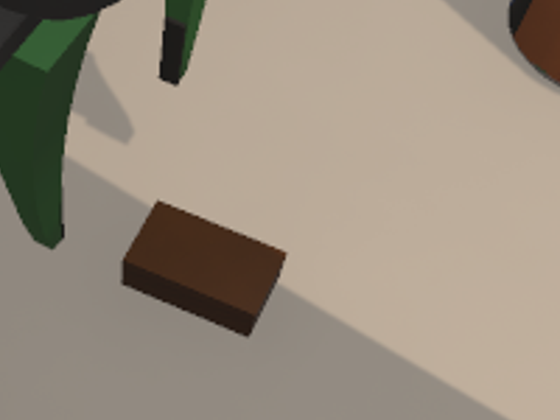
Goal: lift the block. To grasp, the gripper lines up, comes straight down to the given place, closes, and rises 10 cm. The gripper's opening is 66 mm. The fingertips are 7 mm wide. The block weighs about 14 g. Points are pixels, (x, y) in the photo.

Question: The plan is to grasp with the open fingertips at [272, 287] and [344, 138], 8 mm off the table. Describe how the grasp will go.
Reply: A finger hits the block on the way in.
